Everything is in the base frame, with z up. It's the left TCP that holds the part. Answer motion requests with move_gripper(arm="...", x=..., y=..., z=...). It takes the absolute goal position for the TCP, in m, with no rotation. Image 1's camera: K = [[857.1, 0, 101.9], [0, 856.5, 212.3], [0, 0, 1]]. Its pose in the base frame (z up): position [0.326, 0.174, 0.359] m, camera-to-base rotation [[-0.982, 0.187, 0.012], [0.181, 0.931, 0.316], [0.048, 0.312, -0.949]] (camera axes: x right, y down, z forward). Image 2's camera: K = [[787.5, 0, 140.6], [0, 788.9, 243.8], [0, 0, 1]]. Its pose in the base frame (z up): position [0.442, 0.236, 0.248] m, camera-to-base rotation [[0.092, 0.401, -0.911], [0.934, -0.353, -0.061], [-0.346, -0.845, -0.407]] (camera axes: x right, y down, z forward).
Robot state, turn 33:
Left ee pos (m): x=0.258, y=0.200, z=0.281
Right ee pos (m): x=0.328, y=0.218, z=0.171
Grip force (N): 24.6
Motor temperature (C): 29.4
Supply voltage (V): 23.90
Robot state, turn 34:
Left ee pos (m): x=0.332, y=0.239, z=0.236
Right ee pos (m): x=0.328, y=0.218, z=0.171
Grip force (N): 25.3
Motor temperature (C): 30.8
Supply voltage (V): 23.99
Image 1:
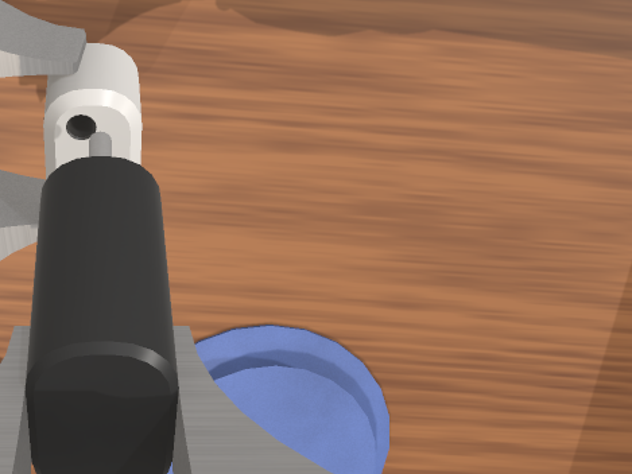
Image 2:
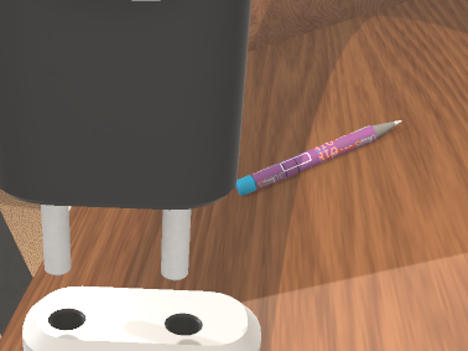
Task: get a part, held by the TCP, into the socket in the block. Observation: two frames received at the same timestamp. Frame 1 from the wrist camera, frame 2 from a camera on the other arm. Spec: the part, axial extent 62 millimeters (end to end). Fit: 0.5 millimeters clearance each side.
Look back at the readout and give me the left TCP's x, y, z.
x=0.332, y=0.239, z=0.236
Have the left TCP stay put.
move_gripper(arm="left", x=0.332, y=0.239, z=0.236)
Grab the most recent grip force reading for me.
25.3 N
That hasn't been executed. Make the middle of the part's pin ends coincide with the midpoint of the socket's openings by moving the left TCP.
move_gripper(arm="left", x=0.335, y=0.238, z=0.229)
